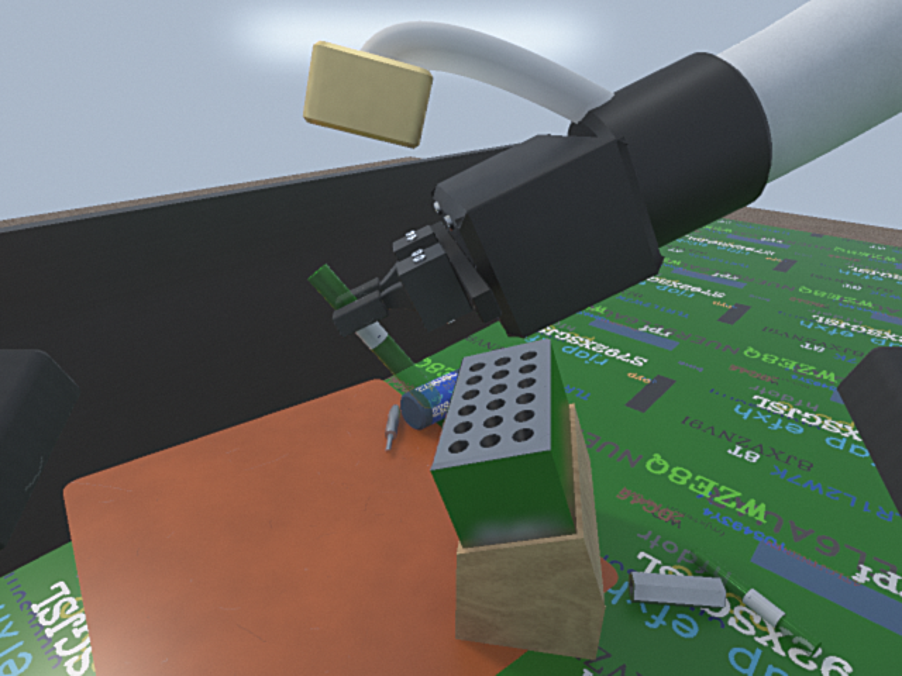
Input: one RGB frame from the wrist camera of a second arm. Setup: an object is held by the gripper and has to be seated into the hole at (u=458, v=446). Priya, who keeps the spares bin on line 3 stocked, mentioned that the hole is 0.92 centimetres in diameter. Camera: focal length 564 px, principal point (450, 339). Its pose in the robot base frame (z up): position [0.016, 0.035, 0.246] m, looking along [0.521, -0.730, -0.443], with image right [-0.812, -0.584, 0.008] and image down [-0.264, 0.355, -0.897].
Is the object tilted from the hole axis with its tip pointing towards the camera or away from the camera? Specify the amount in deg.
towards, 7°
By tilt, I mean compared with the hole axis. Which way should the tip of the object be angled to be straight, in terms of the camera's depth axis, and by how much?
Away from the camera, 7°
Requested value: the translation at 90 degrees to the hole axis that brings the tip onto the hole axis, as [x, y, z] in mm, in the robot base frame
[2.3, -5.2, 0.1]
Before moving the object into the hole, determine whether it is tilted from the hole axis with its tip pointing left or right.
right
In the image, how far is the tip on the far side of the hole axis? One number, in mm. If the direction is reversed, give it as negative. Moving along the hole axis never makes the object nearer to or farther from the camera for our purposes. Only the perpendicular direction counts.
-5
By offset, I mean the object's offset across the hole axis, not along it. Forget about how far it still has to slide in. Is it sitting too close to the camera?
Yes
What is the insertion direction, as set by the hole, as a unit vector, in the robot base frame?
[-0.29, -0.15, -0.94]
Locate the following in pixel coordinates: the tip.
(436, 405)
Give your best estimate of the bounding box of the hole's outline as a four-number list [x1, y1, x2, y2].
[448, 439, 469, 453]
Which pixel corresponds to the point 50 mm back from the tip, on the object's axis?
(350, 308)
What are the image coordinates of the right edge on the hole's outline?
(468, 442)
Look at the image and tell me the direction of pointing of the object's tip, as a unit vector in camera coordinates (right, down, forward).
[0.62, 0.74, 0.27]
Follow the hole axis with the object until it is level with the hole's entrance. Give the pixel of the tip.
(455, 455)
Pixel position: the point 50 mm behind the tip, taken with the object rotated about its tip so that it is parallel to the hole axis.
(390, 288)
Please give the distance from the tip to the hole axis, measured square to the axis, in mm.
6 mm
